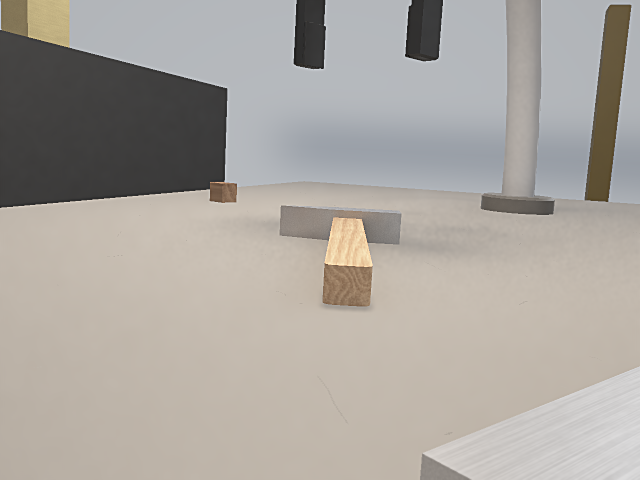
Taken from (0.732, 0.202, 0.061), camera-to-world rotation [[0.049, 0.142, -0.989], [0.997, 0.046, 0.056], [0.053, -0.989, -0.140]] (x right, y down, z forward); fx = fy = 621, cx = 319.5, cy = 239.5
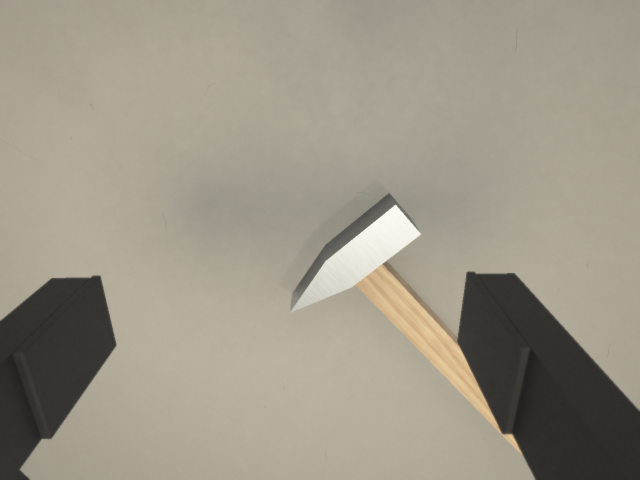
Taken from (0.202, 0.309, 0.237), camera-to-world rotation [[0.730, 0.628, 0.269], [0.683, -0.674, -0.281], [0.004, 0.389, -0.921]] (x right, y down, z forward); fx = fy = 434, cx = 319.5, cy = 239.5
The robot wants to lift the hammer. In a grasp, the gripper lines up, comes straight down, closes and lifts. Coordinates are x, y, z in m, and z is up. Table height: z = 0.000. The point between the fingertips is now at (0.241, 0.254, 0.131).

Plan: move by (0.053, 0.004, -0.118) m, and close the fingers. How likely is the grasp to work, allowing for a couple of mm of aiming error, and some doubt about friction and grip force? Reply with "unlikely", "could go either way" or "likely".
likely
